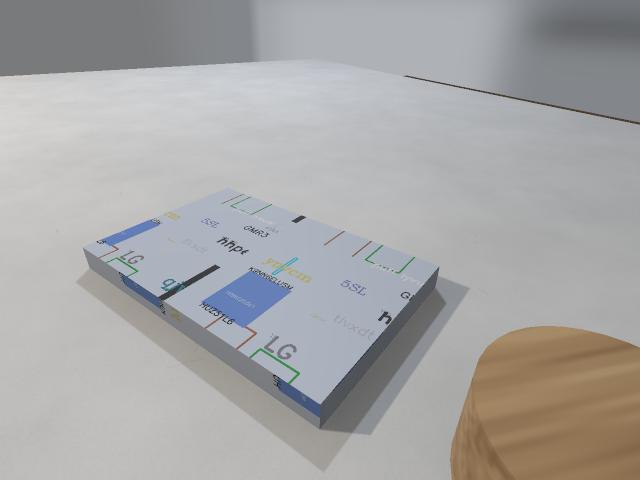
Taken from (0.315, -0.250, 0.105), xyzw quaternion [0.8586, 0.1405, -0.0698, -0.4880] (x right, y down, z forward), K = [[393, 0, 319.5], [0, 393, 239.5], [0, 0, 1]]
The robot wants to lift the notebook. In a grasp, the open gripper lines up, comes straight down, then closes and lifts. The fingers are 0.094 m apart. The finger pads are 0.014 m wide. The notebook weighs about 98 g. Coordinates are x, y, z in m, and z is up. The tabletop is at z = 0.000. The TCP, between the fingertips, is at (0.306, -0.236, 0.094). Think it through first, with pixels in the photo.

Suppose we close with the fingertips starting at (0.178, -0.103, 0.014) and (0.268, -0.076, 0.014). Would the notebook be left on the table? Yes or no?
Open fingertips: (151, 206) and (334, 211)
Their height above the table: 0.014 m
Way in: clear.
Between the pads: nothing. They close 0.003 m short of it.
Answer: Yes
